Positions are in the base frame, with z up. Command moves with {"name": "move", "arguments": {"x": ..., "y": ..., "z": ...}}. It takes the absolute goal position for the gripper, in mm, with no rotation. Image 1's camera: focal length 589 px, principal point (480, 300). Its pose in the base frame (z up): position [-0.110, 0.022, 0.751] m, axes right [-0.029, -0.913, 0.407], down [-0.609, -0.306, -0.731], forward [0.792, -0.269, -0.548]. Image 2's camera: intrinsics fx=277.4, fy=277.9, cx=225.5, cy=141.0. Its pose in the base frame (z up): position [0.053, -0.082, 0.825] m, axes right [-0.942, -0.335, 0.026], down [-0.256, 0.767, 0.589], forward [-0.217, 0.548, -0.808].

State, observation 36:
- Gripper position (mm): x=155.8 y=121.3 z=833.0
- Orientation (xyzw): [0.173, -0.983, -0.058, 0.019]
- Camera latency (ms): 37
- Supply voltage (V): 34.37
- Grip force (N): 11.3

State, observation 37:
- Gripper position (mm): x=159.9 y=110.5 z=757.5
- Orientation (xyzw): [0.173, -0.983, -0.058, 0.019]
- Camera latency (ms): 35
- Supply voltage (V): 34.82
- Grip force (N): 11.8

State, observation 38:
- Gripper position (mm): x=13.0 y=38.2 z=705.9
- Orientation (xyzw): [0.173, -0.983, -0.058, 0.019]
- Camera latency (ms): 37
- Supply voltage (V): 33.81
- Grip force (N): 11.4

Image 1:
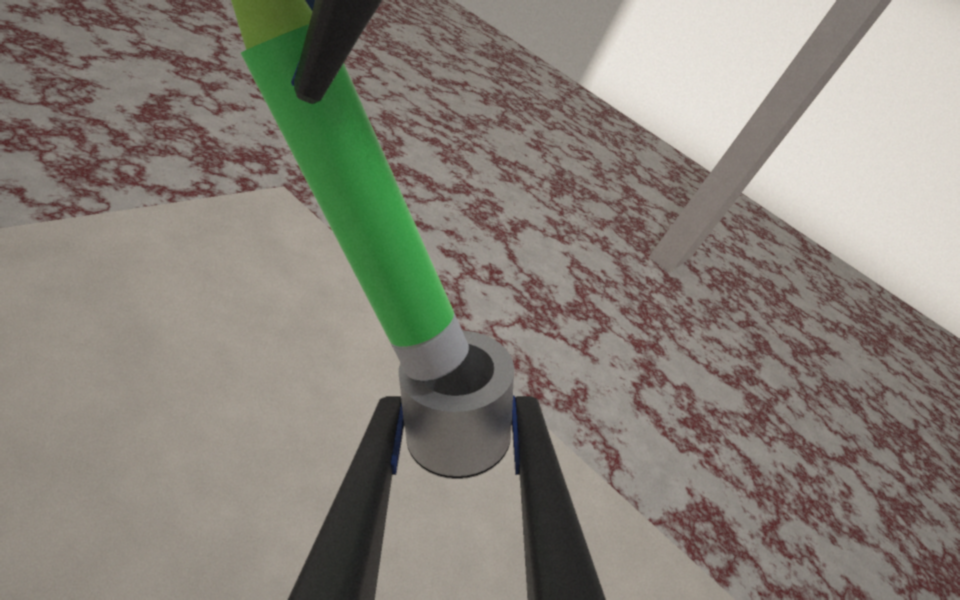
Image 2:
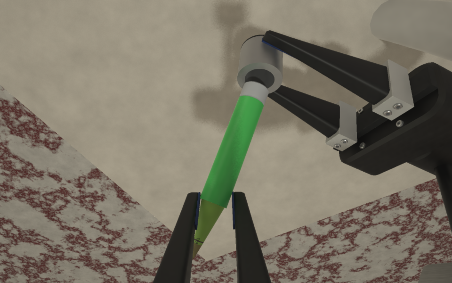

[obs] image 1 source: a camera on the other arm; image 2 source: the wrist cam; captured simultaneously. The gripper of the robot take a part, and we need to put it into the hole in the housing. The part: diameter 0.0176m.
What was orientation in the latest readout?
[0.173, -0.983, -0.058, 0.019]
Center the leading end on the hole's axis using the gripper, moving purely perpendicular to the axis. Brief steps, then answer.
Now at x=13.0 y=38.2 z=705.9
Move by x=0.2 y=-4.3 z=1.9
x: 13.0 + 0.2 = 13.2
y: 38.2 - 4.3 = 33.9
z: 705.9 + 1.9 = 707.8
Answer: {"name": "move", "arguments": {"x": 13.2, "y": 33.9, "z": 707.8}}
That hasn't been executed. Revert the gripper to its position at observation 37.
{"name": "move", "arguments": {"x": 159.9, "y": 110.5, "z": 757.5}}
